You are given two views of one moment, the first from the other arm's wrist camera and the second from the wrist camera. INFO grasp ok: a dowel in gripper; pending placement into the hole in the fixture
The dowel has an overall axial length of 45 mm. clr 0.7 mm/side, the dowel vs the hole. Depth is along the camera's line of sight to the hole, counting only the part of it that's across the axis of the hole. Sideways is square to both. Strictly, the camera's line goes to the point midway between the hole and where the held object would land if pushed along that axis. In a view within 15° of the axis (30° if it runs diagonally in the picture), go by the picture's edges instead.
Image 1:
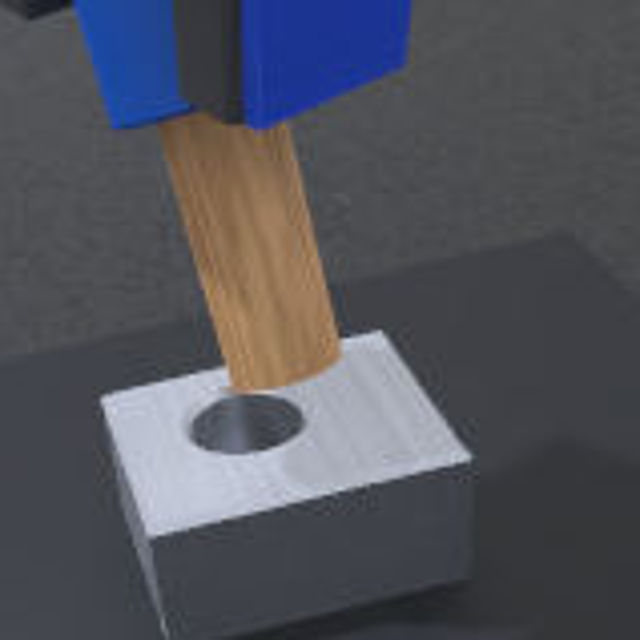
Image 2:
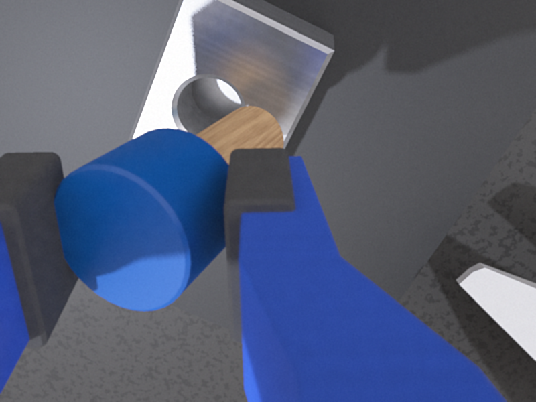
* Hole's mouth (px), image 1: (245, 417)
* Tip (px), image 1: (286, 369)
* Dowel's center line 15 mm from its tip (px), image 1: (250, 231)
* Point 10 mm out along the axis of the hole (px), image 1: (237, 342)
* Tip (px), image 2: (253, 137)
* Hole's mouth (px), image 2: (208, 111)
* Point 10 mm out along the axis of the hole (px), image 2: (199, 126)
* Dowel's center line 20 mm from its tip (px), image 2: (205, 174)
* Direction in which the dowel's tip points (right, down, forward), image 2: [0.38, -0.40, 0.83]
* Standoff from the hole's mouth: 11 mm
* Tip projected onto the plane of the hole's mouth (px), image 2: (259, 119)
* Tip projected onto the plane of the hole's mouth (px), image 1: (293, 455)

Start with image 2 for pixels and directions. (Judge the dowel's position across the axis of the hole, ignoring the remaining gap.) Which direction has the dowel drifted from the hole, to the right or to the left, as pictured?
It has drifted to the right.

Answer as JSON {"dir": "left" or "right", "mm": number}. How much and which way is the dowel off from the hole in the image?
{"dir": "right", "mm": 11}

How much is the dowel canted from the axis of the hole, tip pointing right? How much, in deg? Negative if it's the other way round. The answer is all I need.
+16

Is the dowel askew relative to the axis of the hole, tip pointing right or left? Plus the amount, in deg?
16 deg right

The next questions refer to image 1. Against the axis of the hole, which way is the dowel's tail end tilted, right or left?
Left

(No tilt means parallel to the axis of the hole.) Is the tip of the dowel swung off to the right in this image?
Yes.
